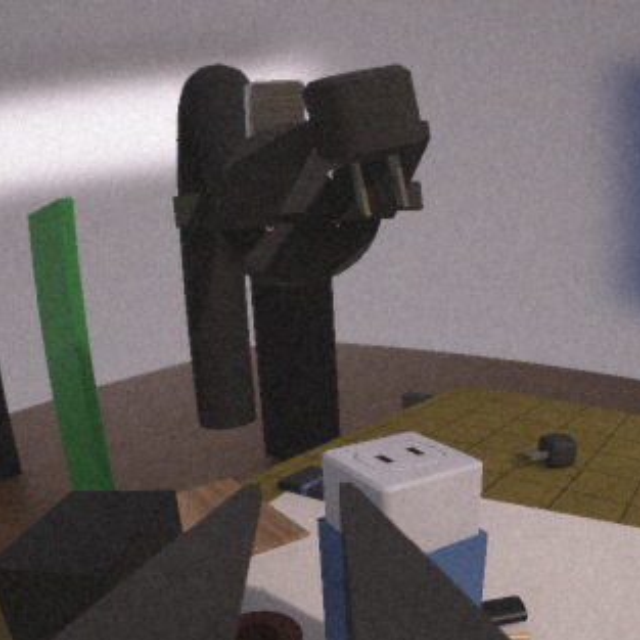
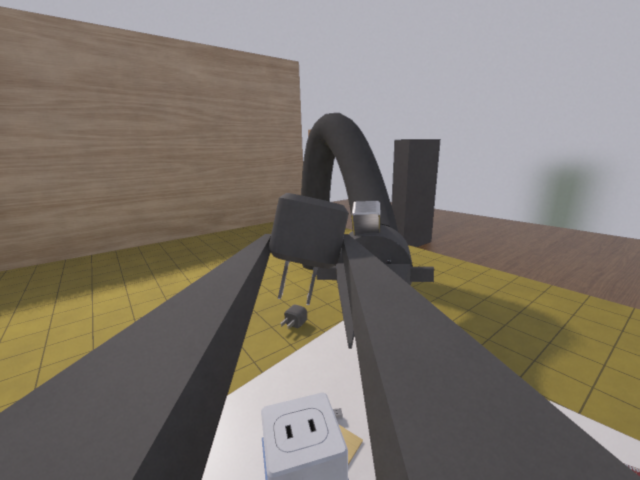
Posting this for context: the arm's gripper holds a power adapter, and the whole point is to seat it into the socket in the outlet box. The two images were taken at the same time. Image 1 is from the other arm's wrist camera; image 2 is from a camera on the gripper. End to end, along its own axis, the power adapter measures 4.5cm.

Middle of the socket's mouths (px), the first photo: (400, 455)
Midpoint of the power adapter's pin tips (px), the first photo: (384, 209)
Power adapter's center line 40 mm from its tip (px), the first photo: (356, 88)
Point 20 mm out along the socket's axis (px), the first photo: (399, 397)
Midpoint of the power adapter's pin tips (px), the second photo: (293, 300)
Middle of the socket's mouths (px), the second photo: (300, 428)
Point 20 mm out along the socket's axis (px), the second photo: (298, 399)
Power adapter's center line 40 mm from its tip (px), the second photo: (312, 211)
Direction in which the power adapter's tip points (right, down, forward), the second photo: [-0.21, 0.98, 0.06]
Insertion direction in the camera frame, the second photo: [0.03, 0.96, 0.29]
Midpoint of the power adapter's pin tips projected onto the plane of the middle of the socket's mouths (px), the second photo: (302, 437)
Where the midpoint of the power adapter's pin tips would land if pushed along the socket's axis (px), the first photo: (391, 450)
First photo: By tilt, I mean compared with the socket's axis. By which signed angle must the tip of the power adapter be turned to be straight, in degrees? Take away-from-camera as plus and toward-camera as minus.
-17.0°
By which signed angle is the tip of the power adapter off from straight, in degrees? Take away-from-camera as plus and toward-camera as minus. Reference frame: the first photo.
+17.0°
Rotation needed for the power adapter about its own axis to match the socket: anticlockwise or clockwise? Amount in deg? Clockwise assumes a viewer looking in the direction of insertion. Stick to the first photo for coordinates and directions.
Anticlockwise, 15.4°
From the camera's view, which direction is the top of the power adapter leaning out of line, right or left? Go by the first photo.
Left
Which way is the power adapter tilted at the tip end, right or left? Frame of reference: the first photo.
Right
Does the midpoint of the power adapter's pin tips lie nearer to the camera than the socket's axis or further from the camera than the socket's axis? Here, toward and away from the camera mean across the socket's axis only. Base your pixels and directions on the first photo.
Further
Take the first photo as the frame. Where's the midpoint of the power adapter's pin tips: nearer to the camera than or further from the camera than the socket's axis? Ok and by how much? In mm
Further, 5 mm
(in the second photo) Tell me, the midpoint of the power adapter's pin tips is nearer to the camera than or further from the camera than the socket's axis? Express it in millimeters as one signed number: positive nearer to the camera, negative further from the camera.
5
